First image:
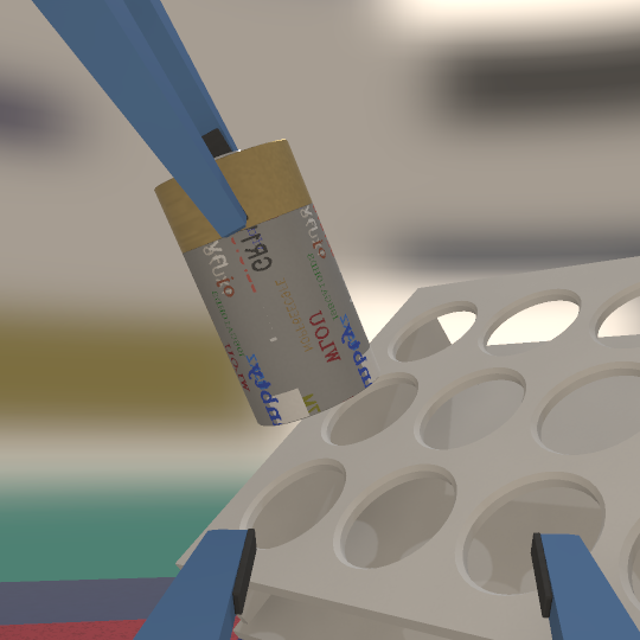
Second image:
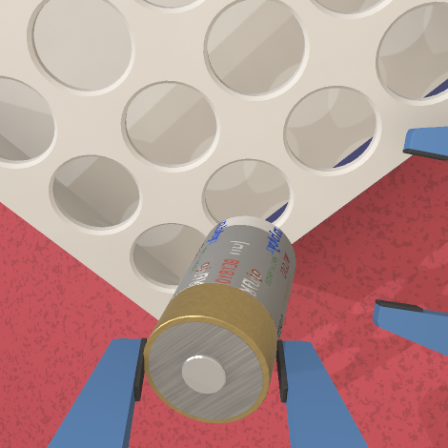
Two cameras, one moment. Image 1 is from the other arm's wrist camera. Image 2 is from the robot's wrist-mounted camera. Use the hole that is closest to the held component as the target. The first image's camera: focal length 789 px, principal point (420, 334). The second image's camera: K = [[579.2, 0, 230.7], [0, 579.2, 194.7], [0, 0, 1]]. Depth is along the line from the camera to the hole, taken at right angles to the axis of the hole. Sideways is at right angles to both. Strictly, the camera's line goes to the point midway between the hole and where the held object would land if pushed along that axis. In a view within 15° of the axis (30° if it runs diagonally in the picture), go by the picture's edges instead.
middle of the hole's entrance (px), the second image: (247, 200)
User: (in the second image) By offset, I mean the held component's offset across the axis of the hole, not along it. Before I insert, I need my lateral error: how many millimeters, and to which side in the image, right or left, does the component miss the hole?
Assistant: 1 mm, left
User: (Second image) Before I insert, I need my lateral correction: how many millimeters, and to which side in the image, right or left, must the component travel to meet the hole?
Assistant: 1 mm, right
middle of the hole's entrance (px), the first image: (394, 513)
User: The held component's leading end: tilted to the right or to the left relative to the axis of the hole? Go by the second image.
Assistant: right
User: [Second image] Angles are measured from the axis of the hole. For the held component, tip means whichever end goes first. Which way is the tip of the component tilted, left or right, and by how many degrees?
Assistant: Right, 12 degrees
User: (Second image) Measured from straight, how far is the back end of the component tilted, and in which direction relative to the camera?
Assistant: 9°, toward the camera
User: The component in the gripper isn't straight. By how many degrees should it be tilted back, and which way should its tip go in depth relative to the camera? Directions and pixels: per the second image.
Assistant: 9°, tip toward the camera
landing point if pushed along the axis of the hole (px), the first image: (394, 509)
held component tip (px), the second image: (248, 259)
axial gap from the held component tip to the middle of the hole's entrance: 41 mm
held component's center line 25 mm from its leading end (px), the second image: (233, 297)
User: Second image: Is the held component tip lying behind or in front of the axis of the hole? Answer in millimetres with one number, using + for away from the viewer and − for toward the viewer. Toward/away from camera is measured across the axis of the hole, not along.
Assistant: -1
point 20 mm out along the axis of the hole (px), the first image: (358, 459)
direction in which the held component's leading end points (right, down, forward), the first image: [0.35, 0.91, 0.20]
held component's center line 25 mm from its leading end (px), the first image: (280, 304)
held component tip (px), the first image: (319, 396)
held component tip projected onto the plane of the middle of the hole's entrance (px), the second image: (244, 199)
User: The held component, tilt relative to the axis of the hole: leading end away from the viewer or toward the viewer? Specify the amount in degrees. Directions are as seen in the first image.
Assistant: 11 degrees toward
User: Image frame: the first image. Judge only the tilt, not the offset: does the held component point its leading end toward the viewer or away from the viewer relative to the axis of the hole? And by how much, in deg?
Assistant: 11 degrees toward
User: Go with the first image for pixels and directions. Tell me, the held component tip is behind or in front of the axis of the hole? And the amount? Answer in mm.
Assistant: 1 mm behind
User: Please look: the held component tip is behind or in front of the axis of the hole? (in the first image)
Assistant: behind
